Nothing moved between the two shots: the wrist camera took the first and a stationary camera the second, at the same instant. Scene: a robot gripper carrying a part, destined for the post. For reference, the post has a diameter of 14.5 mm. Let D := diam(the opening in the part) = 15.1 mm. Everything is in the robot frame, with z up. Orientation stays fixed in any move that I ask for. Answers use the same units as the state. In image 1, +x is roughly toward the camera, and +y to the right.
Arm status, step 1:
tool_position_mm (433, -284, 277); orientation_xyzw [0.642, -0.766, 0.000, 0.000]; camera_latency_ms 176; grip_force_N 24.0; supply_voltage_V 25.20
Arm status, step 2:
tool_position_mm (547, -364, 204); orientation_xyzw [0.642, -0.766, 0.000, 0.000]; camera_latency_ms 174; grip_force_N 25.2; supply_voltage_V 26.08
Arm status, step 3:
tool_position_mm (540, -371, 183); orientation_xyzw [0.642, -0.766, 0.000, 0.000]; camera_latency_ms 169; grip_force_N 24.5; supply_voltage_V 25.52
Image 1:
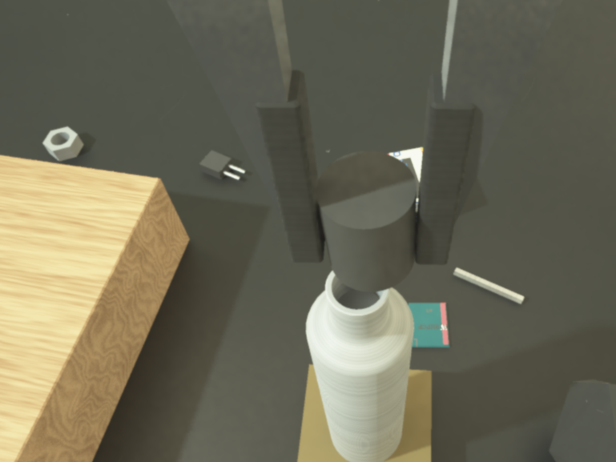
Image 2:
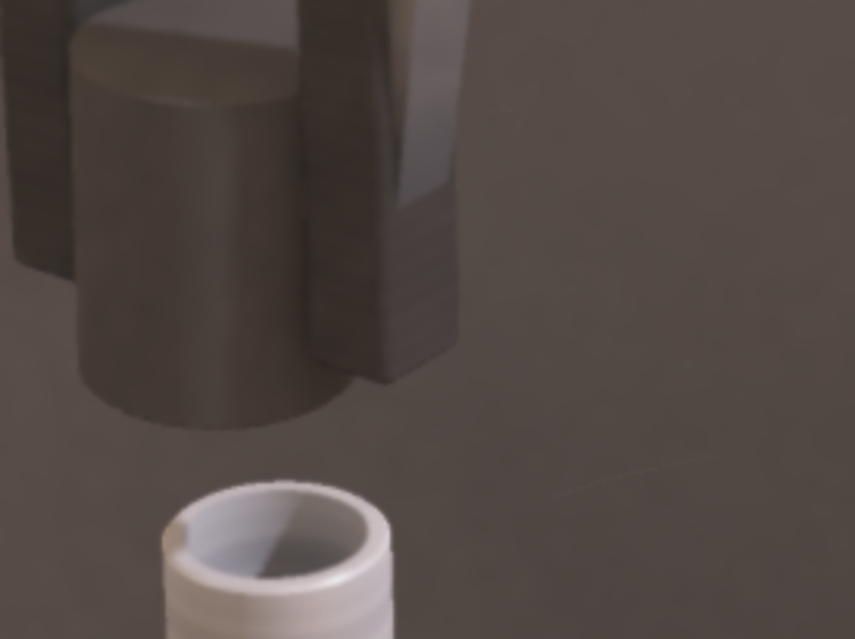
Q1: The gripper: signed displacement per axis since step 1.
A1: (107, -87, -94)
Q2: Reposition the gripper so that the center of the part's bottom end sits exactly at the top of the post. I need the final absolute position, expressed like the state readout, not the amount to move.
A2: (540, -374, 172)
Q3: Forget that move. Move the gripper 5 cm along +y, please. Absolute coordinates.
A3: (540, -321, 183)
